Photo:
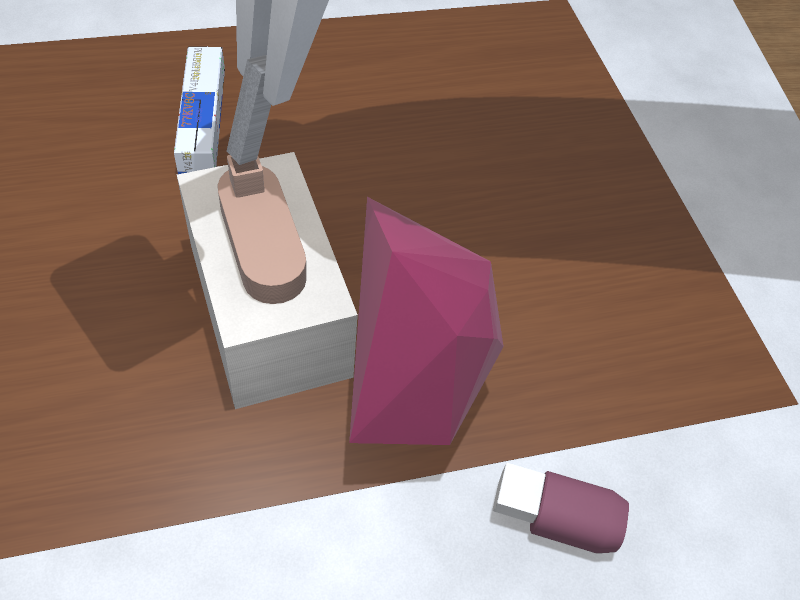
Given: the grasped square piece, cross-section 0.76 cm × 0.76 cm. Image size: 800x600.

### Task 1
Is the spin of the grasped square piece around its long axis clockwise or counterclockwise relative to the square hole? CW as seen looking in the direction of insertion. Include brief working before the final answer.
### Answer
Across its bottom, its midline runs from (232, 158) to (250, 152)
Matched to the square hole, that would run from (231, 155) to (252, 155)
So it's rolled about 22° counterclockwise
Answer: Counterclockwise
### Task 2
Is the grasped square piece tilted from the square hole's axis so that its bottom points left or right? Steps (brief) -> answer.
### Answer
Bottom at (241, 155)
30 mm back along its center line: (258, 86)
If it were straight, that would be at (234, 88)
The difference has a component of 24.1 px right
At about 3.13 px/mm, that's 24.1 / 3.13 = 7.7 mm
Its top leans asin(7.7 / 30) = 15° that way, so its bottom points left
Answer: Left
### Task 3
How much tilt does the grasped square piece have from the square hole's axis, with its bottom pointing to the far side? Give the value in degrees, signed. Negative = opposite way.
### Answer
-2
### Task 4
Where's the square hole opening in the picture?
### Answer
(244, 163)
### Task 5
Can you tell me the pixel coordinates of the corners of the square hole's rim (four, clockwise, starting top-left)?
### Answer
(230, 157), (253, 152), (259, 168), (236, 173)
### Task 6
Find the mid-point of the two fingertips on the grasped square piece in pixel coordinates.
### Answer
(262, 88)
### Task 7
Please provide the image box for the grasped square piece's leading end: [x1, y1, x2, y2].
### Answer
[226, 145, 256, 165]
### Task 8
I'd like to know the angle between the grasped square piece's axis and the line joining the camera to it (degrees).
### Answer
49°
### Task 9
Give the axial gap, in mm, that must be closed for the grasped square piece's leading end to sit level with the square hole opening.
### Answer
4.1 mm
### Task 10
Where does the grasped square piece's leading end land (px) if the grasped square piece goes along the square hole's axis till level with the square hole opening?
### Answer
(242, 163)
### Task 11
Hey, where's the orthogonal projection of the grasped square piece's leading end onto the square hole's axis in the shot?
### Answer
(243, 154)
